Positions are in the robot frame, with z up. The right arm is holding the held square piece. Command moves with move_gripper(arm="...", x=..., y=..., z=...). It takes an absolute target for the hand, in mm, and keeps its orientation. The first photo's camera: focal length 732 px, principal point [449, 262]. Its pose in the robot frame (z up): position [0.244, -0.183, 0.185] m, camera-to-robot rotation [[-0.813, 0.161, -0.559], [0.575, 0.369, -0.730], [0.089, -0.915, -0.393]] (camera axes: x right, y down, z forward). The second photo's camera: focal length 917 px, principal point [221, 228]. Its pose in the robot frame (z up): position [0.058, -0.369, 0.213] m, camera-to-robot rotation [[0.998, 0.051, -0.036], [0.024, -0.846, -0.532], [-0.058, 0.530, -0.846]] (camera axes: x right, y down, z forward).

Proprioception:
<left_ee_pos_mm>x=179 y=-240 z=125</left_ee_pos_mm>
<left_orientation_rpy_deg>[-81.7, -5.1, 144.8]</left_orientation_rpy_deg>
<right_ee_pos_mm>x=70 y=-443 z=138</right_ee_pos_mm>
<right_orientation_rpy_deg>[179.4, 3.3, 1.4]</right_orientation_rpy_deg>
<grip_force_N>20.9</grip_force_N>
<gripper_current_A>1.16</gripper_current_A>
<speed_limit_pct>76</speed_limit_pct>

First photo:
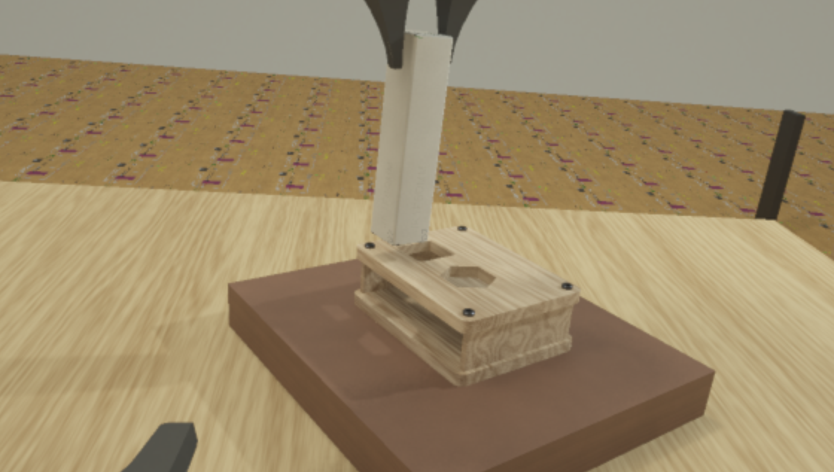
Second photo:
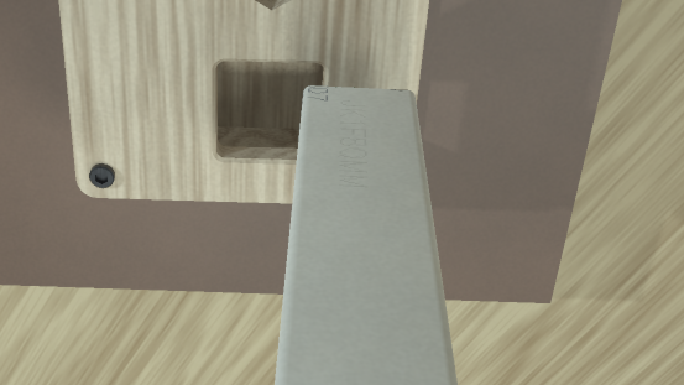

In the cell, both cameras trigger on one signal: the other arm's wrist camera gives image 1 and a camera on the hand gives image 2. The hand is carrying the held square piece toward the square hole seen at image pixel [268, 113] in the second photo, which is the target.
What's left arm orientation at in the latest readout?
[-81.7, -5.1, 144.8]
